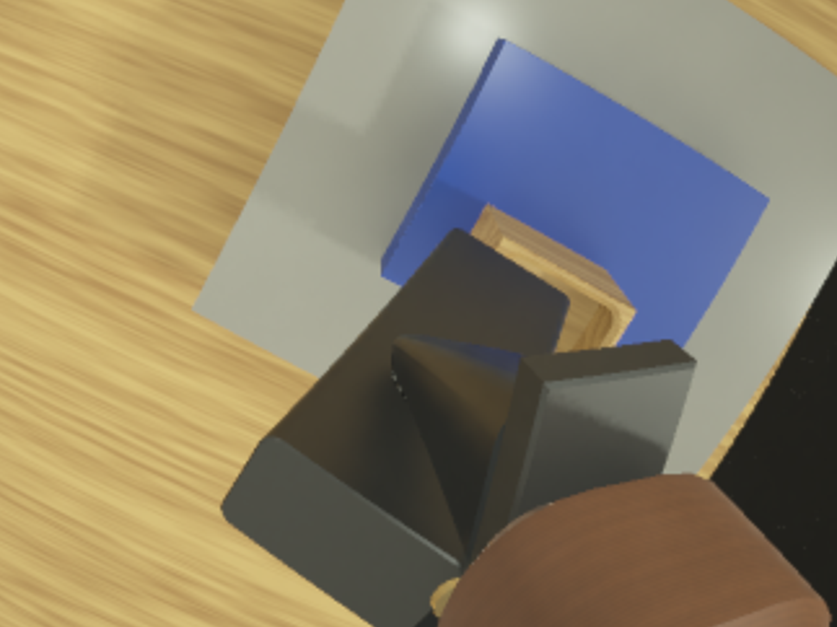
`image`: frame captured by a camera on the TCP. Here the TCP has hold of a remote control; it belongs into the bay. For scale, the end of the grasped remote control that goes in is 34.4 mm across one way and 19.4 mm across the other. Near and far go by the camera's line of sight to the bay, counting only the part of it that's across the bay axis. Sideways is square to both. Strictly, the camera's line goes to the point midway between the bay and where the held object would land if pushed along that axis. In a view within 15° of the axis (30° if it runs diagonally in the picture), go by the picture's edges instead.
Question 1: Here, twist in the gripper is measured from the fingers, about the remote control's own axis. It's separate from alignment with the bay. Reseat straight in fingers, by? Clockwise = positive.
-21.7°
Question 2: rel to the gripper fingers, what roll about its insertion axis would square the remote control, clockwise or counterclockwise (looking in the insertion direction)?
counterclockwise
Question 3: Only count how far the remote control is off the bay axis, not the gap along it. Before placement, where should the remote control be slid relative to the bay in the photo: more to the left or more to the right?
It should be slid more to the right.
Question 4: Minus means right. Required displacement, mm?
-8.9 mm
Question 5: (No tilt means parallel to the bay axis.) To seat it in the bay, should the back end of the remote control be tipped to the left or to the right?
right
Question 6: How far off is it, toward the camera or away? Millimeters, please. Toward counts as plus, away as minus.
+22.6 mm
